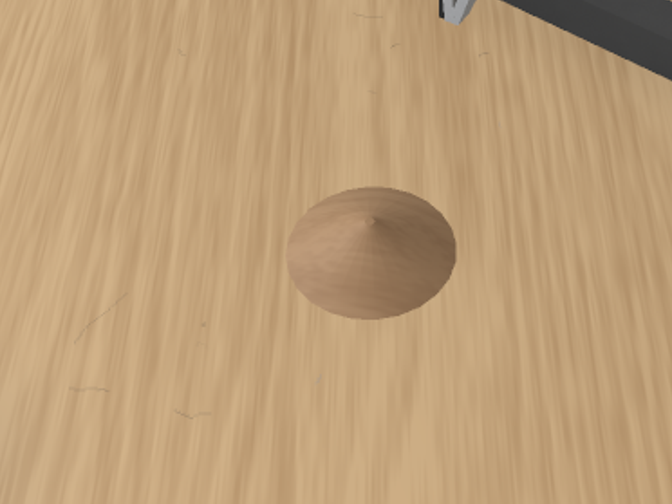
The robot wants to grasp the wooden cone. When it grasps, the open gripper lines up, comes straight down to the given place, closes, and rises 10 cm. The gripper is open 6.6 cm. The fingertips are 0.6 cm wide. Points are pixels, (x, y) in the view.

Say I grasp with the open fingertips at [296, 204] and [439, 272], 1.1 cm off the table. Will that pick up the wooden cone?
No
